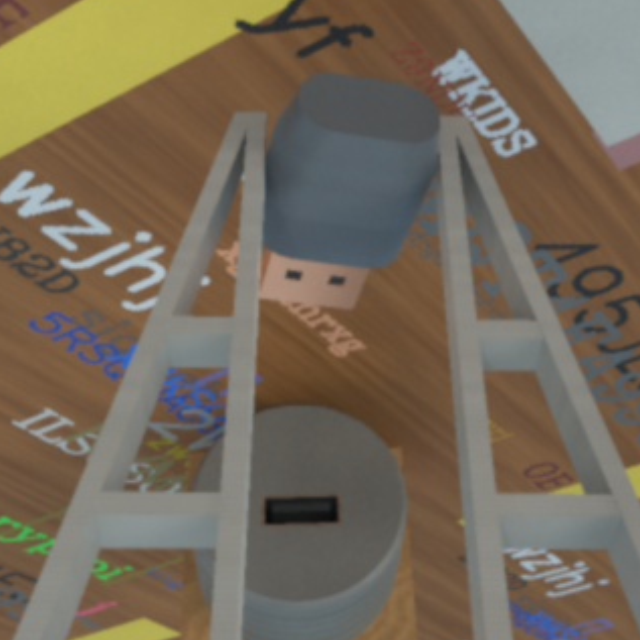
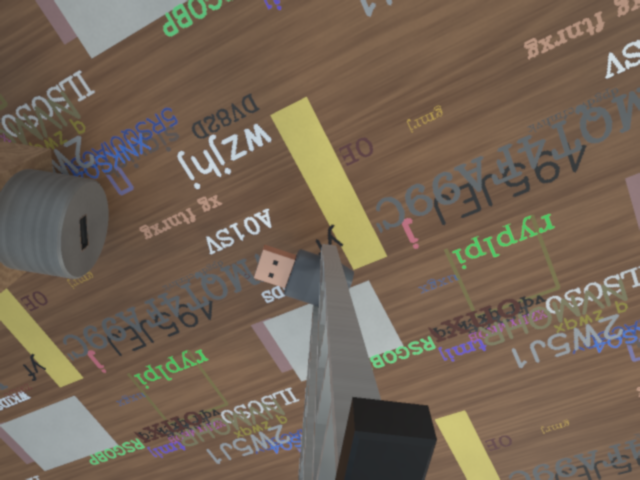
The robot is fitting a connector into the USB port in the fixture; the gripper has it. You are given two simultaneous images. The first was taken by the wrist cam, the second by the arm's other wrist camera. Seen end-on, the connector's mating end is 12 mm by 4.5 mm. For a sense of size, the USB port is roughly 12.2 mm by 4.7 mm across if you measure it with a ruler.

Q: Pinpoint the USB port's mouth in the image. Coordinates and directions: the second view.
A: [83, 232]

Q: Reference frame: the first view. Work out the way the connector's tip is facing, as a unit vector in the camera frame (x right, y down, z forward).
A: [-0.24, 0.65, 0.72]

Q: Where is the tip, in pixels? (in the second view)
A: [258, 261]

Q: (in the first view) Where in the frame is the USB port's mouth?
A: [301, 510]

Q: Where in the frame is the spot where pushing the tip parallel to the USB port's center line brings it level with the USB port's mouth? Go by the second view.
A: [83, 232]

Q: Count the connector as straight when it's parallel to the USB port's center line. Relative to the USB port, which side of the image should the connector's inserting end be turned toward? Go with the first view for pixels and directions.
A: Right

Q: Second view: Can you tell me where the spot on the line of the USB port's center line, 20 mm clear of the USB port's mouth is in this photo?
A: [139, 241]

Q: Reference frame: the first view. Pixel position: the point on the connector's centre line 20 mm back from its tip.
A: [342, 187]

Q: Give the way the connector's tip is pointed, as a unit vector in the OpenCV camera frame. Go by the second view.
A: [-0.94, -0.32, -0.09]

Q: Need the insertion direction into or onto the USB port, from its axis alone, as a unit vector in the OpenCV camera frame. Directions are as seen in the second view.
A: [-0.99, -0.16, 0.00]

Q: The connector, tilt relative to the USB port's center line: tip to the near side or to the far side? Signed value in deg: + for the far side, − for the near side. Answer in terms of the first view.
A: -1.2

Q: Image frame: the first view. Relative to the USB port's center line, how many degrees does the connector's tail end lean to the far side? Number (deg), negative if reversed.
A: 1.2

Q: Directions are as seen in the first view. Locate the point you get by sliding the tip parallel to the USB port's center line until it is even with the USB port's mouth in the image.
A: [300, 510]

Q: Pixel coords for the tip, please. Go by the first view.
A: [305, 290]

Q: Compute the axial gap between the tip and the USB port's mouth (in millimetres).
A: 62.9 mm

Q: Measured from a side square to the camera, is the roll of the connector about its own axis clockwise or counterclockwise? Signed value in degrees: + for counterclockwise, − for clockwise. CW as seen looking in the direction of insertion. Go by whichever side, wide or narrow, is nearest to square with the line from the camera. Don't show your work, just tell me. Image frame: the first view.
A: 14.9

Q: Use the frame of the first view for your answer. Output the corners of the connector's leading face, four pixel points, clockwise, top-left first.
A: [259, 269], [352, 281], [353, 310], [257, 298]

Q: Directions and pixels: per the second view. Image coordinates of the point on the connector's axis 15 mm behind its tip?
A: [298, 274]
